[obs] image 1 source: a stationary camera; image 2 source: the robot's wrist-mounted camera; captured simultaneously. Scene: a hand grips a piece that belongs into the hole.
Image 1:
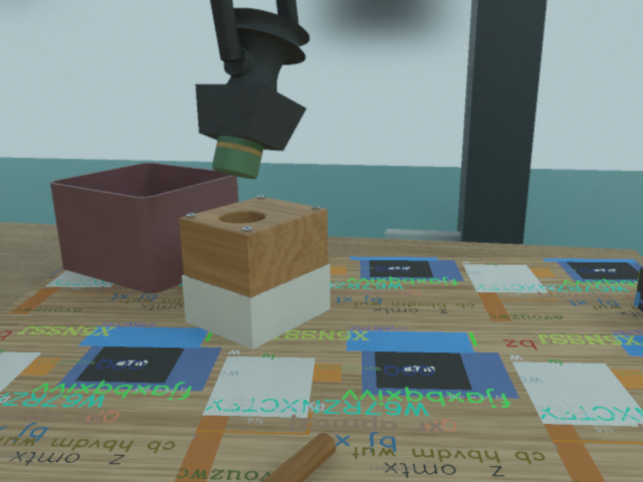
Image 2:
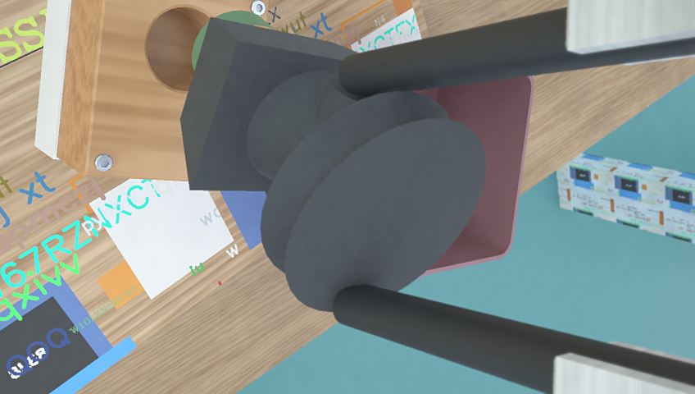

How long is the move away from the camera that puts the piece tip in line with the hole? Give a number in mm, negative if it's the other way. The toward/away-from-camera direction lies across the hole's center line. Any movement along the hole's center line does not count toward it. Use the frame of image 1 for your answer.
-1.7

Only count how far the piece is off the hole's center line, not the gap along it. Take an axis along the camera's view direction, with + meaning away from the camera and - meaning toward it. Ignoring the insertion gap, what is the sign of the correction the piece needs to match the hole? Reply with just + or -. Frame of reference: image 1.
-

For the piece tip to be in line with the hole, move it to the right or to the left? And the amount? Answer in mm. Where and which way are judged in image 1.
3.5 mm right

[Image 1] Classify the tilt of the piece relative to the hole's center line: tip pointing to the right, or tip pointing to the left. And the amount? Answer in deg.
15 deg left

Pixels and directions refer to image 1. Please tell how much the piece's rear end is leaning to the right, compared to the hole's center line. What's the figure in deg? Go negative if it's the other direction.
15

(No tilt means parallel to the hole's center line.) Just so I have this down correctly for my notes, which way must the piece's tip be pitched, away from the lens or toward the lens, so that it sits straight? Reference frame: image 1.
Away

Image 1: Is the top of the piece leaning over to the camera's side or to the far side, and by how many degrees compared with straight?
To the far side, 18 degrees.
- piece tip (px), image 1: (234, 173)
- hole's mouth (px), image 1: (242, 216)
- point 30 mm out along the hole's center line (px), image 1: (239, 170)
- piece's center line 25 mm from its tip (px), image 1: (242, 135)
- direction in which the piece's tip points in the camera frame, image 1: [-0.21, 0.98, -0.02]
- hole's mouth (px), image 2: (187, 49)
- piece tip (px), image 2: (232, 50)
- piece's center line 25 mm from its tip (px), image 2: (265, 86)
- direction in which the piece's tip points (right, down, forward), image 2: [-0.52, -0.58, 0.62]
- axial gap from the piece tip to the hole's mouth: 27.9 mm
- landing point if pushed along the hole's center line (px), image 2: (197, 47)
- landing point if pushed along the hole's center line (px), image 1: (236, 216)
